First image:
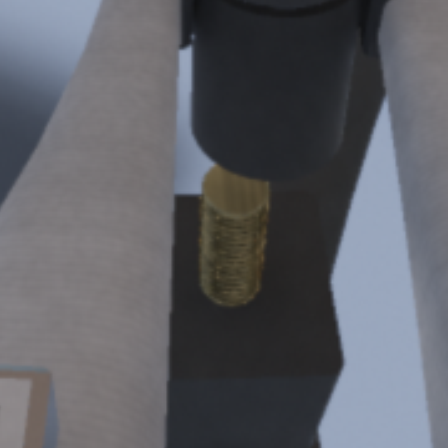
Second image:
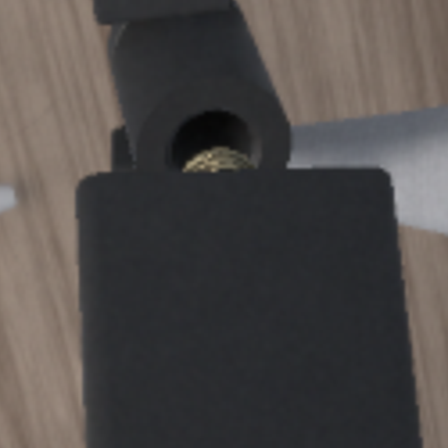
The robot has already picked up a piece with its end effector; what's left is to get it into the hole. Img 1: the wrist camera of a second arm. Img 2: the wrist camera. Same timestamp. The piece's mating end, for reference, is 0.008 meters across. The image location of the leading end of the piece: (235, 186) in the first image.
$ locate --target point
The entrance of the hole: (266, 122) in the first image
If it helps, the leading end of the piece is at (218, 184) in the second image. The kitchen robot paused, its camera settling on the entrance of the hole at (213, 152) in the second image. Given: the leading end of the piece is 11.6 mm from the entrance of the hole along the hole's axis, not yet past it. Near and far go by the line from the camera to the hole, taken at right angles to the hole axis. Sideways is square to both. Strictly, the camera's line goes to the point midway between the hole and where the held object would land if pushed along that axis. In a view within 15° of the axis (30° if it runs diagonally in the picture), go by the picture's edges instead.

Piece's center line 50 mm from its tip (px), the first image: (222, 382)
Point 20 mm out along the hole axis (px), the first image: (256, 242)
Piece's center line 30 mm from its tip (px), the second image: (233, 367)
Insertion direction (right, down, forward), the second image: [-0.07, -0.66, 0.75]
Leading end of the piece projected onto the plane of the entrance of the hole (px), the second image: (200, 129)
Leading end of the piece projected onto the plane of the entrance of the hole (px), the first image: (240, 114)
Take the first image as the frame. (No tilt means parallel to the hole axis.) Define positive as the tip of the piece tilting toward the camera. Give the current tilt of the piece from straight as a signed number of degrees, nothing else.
7
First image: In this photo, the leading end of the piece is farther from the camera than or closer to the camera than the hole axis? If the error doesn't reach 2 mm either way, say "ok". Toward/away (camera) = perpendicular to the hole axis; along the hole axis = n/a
ok
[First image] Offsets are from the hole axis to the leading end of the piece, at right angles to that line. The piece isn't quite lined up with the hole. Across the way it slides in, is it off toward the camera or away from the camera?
away
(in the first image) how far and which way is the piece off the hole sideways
3 mm left
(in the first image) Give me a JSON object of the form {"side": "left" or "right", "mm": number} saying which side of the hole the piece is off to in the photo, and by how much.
{"side": "left", "mm": 3}
